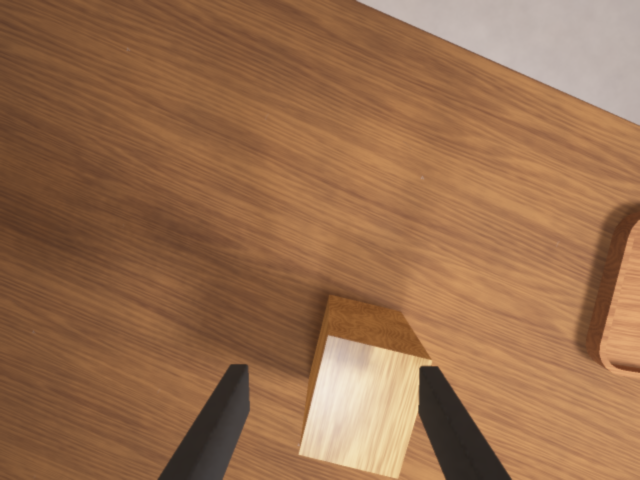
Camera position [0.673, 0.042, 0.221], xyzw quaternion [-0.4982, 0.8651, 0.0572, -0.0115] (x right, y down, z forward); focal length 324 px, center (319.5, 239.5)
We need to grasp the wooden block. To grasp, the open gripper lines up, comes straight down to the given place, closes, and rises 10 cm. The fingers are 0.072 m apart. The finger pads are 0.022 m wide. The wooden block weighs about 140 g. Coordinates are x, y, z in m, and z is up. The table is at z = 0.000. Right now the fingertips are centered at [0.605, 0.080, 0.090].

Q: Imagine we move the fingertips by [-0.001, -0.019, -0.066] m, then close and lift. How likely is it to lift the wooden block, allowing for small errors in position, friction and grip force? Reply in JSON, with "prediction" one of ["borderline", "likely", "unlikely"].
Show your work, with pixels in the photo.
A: Open fingertips: [302, 316] and [417, 316]
Their height above the table: 0.024 m
Way in: clear.
The fingers overlap it by 0.047 m from their tips.
Width at the pads: 0.053 m
Once gripped, the pads press on it about 5° from head-on.
Weight: about 140 g
Center of mass: [358, 371], 0.029 m horizontally from the middle of where it's gripped
The pads can hold that.
Answer: {"prediction": "likely"}
